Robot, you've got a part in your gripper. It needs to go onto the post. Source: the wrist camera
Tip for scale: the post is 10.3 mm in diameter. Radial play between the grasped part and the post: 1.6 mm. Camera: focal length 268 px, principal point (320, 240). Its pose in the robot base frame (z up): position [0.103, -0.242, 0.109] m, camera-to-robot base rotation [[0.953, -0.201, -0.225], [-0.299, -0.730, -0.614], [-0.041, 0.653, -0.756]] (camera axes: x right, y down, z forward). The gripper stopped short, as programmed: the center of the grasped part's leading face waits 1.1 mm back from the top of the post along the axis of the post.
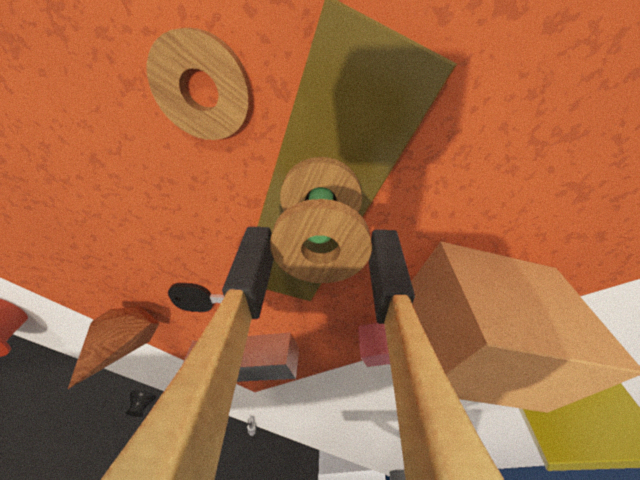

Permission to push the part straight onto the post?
Yes. It's lined up and straight, so push it straight on.
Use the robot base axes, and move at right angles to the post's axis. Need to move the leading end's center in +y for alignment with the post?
Yes
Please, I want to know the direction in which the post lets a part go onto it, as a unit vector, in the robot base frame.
[0.00, 0.00, -1.00]
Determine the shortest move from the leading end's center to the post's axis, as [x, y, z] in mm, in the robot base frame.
[-0.8, 1.0, 0.0]
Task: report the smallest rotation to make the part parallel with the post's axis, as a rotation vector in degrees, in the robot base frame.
[0, 0, 0]
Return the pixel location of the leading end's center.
(321, 239)
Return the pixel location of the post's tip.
(318, 236)
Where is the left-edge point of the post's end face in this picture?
(309, 235)
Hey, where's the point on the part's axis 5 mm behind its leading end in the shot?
(320, 249)
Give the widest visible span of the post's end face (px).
17
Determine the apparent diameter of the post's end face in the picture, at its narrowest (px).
13
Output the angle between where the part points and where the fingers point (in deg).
0
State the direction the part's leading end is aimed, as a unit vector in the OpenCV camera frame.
[0.04, -0.65, 0.76]
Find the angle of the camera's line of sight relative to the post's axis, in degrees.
40
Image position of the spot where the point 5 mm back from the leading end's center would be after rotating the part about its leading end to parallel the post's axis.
(320, 249)
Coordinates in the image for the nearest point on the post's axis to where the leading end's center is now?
(318, 238)
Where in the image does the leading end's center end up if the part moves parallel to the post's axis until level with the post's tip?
(321, 238)
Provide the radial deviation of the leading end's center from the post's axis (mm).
1
